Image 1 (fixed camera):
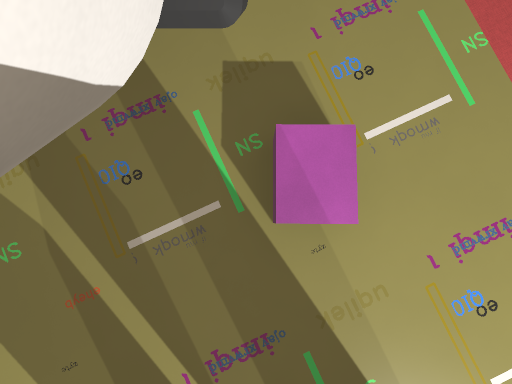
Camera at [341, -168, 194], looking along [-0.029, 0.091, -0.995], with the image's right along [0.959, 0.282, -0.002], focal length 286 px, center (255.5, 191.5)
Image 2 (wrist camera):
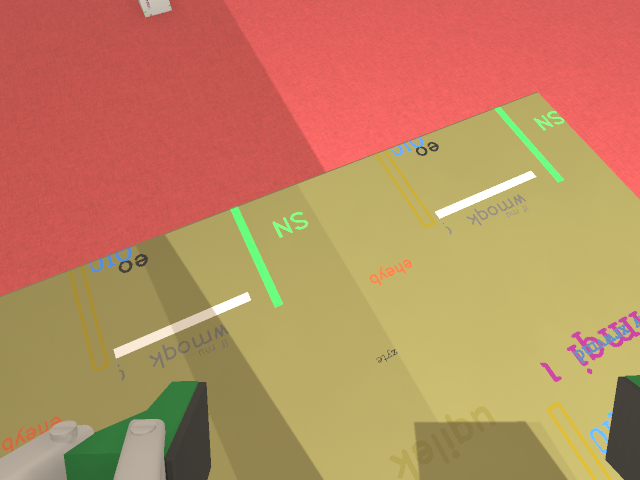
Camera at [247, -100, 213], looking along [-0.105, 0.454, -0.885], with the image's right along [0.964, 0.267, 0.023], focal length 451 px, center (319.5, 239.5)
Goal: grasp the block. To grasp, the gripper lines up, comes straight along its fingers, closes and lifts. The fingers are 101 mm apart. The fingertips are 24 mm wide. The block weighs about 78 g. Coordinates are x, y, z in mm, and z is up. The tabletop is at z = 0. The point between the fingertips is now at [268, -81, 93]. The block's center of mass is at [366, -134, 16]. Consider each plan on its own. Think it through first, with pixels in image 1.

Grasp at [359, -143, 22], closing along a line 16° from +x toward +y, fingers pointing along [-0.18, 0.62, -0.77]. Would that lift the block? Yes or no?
Open fingertips: [213, 187] and [379, 187]
Their height above the table: 22 mm
Way in: clear.
The fingers overlap it by 23 mm from their tips.
Width at the pads: 46 mm
Once gripped, the pads press on it head-on.
Weight: about 78 g
Center of mass: [311, 177]
The pads can hold that.
Answer: Yes

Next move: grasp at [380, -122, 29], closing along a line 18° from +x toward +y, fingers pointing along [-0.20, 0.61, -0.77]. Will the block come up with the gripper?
Open fingertips: [257, 165] and [430, 159]
Their height above the table: 29 mm
Way in: clear.
The fingers overlap it by 14 mm from their tips.
Width at the pads: 45 mm
Once gripped, the pads press on it head-on.
Weight: about 78 g
Center of mass: [311, 177]
The pads can hold that.
Answer: Yes

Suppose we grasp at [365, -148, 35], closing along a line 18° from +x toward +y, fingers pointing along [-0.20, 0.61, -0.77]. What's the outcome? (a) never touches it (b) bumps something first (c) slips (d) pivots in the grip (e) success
Open fingertips: [218, 199] and [398, 193]
Their height above the table: 35 mm
Way in: clear.
The fingers overlap it by 7 mm from their tips.
Width at the pads: 47 mm
Once gripped, the pads press on it head-on.
Weight: about 78 g
Center of mass: [311, 177]
The pads can hold that.
Answer: e

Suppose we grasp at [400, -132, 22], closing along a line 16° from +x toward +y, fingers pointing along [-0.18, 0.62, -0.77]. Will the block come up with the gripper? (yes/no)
Open fingertips: [284, 188] and [451, 188]
Their height above the table: 22 mm
Way in: a finger hits the block at [286, 223].
Answer: no

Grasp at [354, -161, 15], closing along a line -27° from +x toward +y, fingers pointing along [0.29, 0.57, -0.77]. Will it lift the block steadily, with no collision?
Open fingertips: [222, 159] and [341, 271]
Their height above the table: 15 mm
Way in: clear.
The fingers overlap it by 17 mm from their tips.
They meet a corner or a slope.
That's too steep for friction to hold.
Answer: No
